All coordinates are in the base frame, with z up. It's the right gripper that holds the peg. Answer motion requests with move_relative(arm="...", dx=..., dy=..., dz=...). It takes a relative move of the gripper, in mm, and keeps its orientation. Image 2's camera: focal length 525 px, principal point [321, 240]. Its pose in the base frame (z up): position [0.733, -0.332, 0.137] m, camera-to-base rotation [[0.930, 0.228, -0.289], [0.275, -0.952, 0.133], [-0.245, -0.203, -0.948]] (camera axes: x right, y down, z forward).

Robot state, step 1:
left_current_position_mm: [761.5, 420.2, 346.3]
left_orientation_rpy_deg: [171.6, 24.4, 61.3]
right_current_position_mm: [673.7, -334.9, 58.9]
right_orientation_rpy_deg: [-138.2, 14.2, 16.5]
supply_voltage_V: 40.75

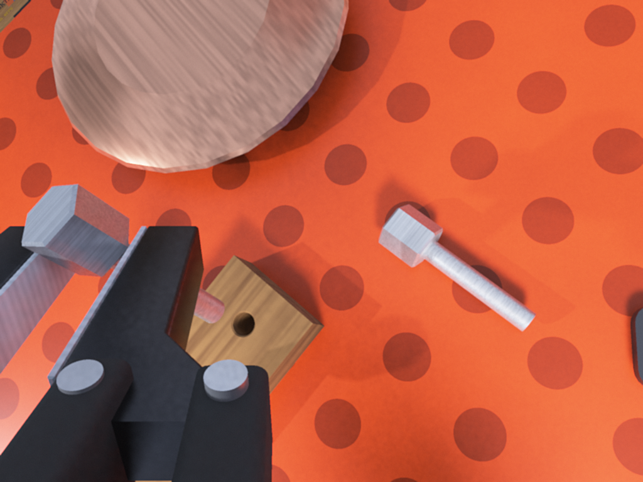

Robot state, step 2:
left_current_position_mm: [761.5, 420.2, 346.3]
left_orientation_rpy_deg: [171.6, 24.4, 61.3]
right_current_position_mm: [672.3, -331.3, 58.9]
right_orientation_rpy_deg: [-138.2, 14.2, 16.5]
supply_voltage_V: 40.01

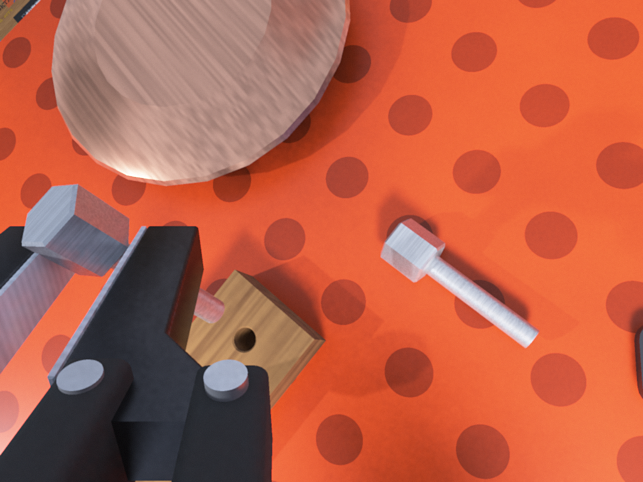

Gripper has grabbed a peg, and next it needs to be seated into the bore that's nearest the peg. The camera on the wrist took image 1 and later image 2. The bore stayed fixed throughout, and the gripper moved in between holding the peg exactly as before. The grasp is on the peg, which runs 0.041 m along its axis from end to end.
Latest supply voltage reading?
40.01 V
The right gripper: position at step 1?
[673.7, -334.9, 58.9]
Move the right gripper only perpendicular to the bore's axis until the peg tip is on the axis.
move_relative(arm="right", dx=-1.0, dy=-5.7, dz=0.0)
